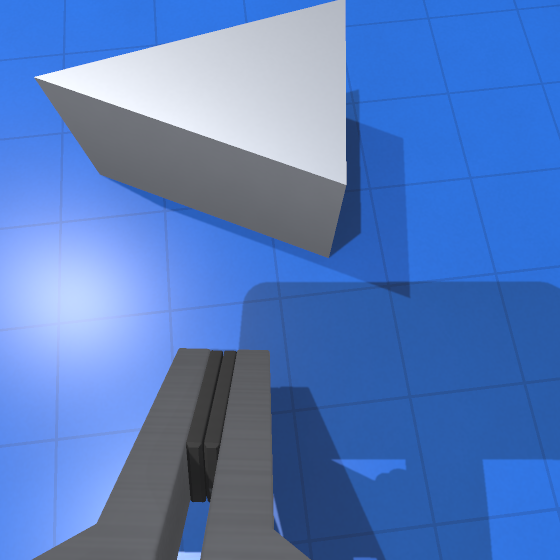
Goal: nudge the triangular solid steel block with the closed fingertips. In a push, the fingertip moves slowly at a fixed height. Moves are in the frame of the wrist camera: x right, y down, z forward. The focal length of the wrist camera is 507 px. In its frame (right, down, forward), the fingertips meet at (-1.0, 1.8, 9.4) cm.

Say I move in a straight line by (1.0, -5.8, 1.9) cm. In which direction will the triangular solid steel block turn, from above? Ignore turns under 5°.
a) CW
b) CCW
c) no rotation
b

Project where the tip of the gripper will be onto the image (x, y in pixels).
(278, 99)

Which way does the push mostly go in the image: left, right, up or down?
up

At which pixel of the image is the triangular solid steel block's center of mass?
(247, 138)
